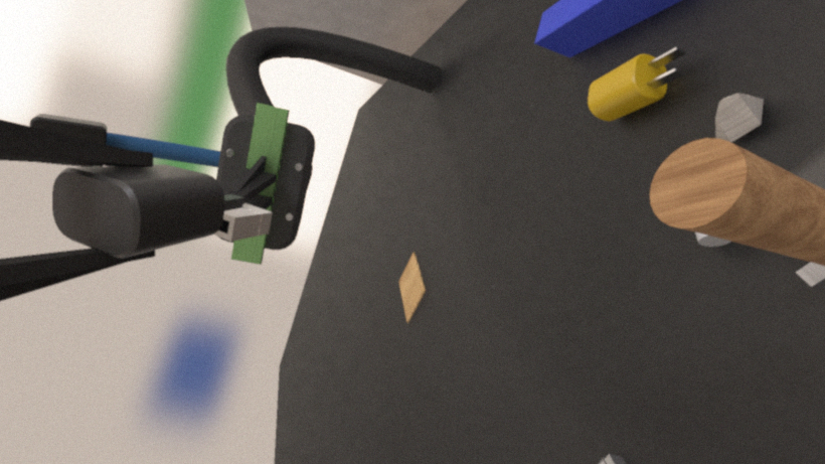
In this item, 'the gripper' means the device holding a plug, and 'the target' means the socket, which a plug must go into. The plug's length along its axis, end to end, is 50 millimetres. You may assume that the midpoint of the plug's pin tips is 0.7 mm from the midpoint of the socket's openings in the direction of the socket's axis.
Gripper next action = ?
Tilt the plug's back end 3 degrees toward the top of the picture, pivoting on its tip. Roll it 3 degrees clockwise, as seen from its back end. Move the plug 8.4 mm toward the bottom of the picture and 9.6 mm further from the camera. Then slide it straight in.
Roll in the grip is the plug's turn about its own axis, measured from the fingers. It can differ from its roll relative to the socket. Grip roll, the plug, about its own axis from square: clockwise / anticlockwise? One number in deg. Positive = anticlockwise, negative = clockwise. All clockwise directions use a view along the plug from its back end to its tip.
-12
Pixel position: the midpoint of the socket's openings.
(201, 217)
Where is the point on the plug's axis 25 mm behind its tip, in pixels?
(163, 202)
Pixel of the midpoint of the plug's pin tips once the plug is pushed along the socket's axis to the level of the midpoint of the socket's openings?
(217, 195)
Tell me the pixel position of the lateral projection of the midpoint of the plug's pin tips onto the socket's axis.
(200, 217)
